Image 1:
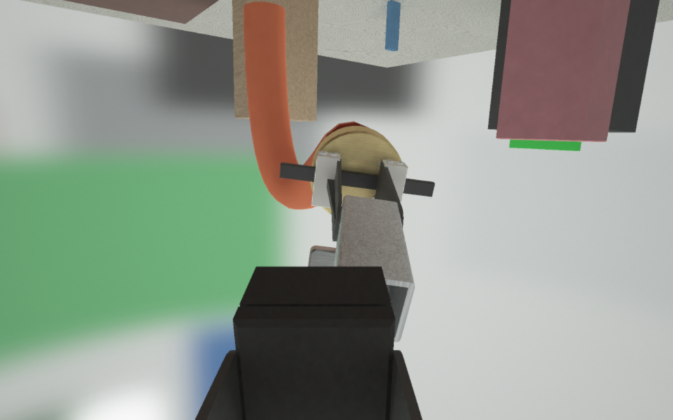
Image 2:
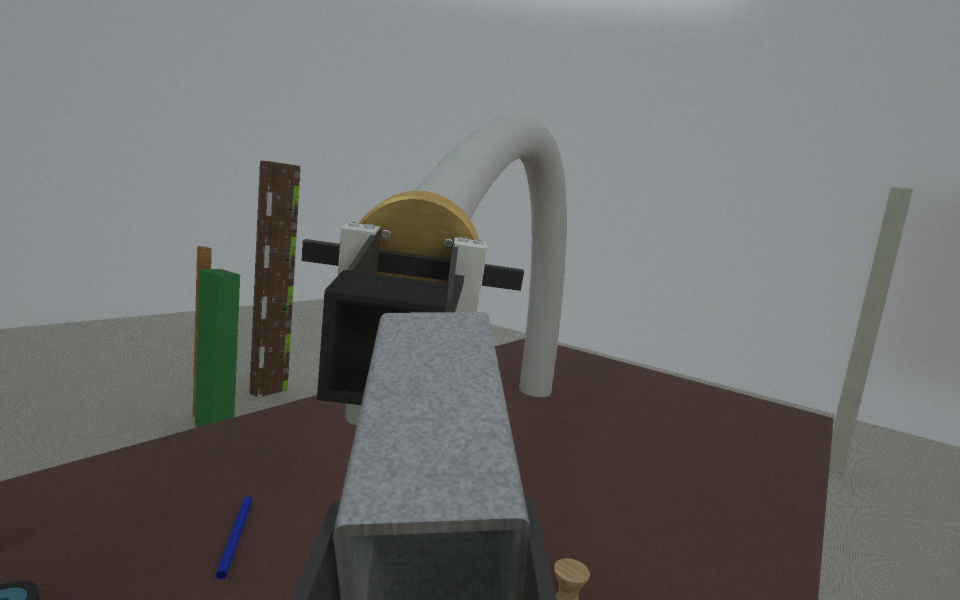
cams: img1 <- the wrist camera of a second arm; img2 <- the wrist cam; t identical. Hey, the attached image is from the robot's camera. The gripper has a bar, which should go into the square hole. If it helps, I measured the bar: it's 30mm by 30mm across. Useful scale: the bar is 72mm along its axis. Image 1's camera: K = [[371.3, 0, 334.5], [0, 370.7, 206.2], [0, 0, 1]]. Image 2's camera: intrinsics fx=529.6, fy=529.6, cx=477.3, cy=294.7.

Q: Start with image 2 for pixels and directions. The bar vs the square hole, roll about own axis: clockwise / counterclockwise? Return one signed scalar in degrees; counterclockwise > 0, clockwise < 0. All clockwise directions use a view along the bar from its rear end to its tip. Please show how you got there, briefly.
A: Across its tip, its midline runs from (382, 360) to (487, 358)
Matched to the square hole, that would run from (382, 354) to (487, 364)
So it's rolled about 8° counterclockwise
So: 8
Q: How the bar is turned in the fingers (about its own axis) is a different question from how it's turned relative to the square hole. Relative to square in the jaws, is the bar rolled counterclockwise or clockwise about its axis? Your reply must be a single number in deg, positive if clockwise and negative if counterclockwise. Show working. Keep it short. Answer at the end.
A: Across its tip, its midline runs from (382, 360) to (487, 358)
Square in the fingers, that would run from (382, 360) to (487, 358)
So it's rolled about 0°
So: 0
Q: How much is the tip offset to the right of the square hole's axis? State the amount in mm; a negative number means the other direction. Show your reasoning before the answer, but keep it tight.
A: Tip at (435, 359), square hole at (379, 354)
Gap along the axis ≈ 20.8 mm
Pushed straight in, it lands at (438, 334)
Its miss has a component of 51.6 px right
Scale that way ≈ 3.1 px/mm
Offset = 51.6 / 3.1 = 16.6 mm
So: 16.6
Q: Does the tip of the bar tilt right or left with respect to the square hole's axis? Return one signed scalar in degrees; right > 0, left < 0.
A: -5
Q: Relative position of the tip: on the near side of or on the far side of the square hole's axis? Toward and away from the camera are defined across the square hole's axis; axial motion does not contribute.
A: near side
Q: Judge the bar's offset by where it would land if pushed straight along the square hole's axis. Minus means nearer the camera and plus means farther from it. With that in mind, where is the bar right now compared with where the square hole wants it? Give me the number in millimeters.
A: -12.0 mm
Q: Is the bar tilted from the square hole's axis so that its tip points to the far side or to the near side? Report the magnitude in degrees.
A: near side, 7°
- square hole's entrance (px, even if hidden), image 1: (319, 319)
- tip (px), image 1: (369, 309)
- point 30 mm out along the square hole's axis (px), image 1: (322, 275)
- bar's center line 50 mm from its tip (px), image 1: (367, 242)
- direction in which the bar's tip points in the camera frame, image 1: [-0.06, 0.43, -0.90]
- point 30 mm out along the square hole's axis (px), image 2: (363, 397)
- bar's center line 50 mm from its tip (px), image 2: (434, 490)
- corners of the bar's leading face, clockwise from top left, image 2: (379, 313), (489, 311), (486, 402), (385, 404)
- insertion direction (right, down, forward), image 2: [-0.03, -0.28, 0.96]
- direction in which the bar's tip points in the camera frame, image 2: [-0.07, -0.41, 0.91]
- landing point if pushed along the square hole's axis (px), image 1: (374, 344)
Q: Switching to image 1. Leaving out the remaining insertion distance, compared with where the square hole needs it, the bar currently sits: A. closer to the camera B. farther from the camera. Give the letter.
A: B
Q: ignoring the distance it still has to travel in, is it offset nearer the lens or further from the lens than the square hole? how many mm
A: further from the lens, 10.7 mm
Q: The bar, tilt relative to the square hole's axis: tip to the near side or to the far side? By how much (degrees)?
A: far side, 7°
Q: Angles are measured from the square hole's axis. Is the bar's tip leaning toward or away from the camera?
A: It's leaning away from the camera.
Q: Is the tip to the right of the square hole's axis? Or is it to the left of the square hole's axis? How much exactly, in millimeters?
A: right, 17.6 mm
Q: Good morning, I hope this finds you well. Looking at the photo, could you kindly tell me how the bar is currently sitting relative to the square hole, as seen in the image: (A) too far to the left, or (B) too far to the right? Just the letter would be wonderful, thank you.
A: B
